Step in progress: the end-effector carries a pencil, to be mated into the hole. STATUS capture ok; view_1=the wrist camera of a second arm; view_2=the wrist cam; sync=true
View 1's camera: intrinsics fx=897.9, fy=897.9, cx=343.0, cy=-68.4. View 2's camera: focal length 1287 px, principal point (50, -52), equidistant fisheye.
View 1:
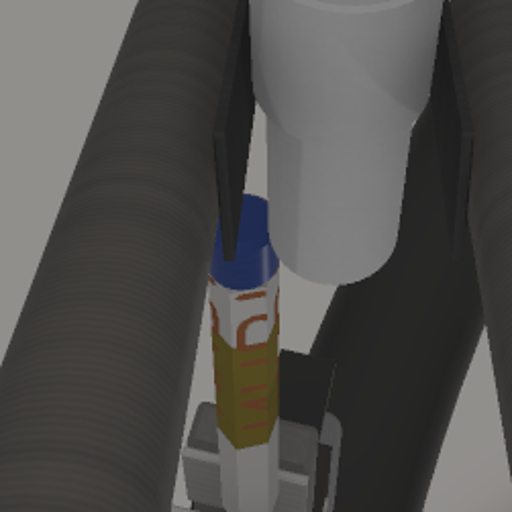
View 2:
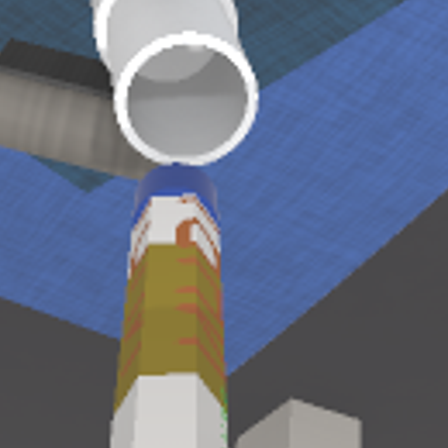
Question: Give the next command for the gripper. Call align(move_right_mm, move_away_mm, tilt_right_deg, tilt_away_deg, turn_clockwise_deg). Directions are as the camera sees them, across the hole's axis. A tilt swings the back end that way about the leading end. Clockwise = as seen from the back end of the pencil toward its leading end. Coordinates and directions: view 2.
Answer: align(4.0, -11.4, 5, 3, 0)
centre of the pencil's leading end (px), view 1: (242, 217)
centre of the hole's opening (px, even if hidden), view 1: (333, 225)
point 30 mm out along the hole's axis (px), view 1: (326, 343)
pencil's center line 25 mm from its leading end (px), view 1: (245, 333)
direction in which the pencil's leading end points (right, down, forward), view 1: [0.04, -0.85, -0.53]
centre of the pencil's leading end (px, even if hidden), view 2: (176, 197)
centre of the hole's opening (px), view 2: (187, 101)
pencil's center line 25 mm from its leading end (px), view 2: (173, 295)
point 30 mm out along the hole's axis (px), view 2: (217, 212)
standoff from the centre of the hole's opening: 0.8 mm
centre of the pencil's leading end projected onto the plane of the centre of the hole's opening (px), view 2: (175, 194)
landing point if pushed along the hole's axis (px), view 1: (241, 213)
